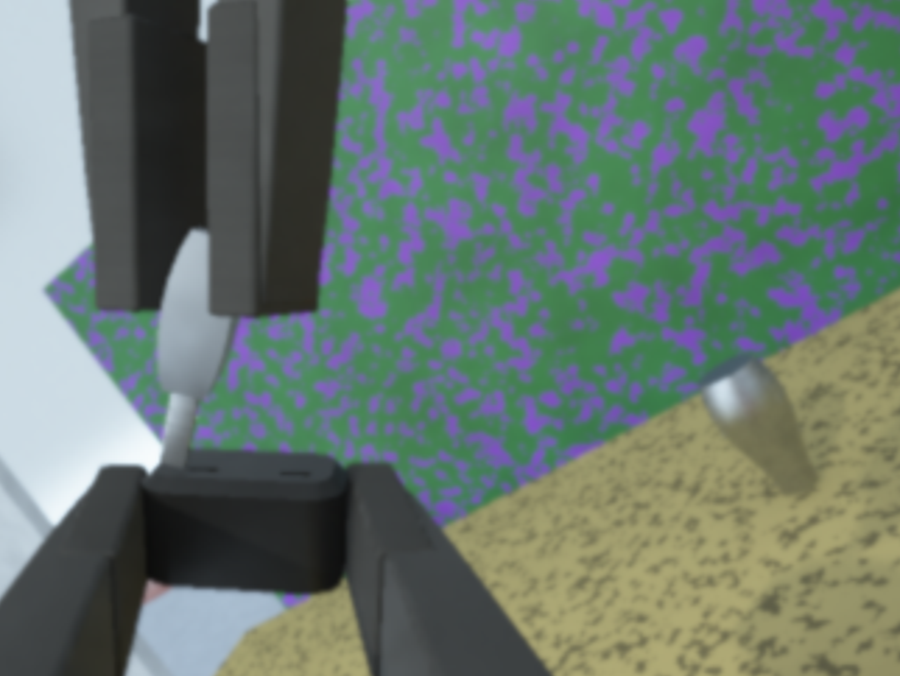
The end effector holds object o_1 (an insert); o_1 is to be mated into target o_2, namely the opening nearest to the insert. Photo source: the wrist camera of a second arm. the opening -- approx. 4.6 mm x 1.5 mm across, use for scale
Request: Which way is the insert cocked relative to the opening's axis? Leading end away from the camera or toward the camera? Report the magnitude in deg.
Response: 3 degrees away

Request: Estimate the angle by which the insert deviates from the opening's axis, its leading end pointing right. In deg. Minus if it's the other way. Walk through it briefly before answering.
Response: Leading end at [172, 464]
20 mm back along its center line: [198, 328]
If it were straight, that would be at [167, 323]
The difference has a component of 31.3 px right
At about 7.43 px/mm, that's 31.3 / 7.43 = 4.2 mm
Its tail end leans asin(4.2 / 20) = 12° that way, so its leading end points left
Answer: -12

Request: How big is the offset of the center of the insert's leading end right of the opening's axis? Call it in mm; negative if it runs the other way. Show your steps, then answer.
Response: Leading end at [172, 464], opening at [203, 469]
Gap along the axis ≈ 0.6 mm
Pushed straight in, it lands at [172, 468]
Its miss has a component of 31.3 px left
Scale that way ≈ 7.08 px/mm
Offset = 31.3 / 7.08 = 4.4 mm
Answer: -4.4

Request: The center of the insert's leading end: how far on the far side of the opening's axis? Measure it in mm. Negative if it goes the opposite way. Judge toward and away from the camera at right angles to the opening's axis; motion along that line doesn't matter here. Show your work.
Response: Leading end at [172, 464], opening at [203, 469]
Gap along the axis ≈ 0.6 mm
Pushed straight in, it lands at [172, 468]
Its miss has a component of 2.0 px away from the camera
Scale that way ≈ 2.13 px/mm
Offset = 2.0 / 2.13 = 0.9 mm
Answer: 0.9
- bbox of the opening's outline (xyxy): [187, 467, 219, 471]
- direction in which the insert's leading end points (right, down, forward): [-0.22, 0.91, 0.34]
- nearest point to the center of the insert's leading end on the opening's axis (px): [203, 465]
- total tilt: 13 degrees
